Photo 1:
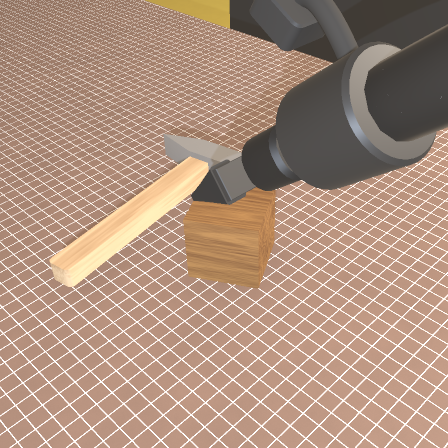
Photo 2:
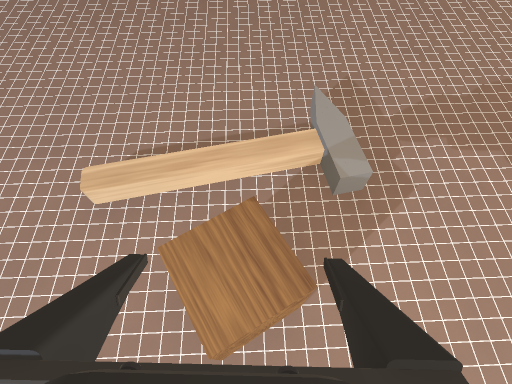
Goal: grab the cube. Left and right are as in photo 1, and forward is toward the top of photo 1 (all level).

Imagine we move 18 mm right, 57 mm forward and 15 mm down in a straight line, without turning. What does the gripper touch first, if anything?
Nothing
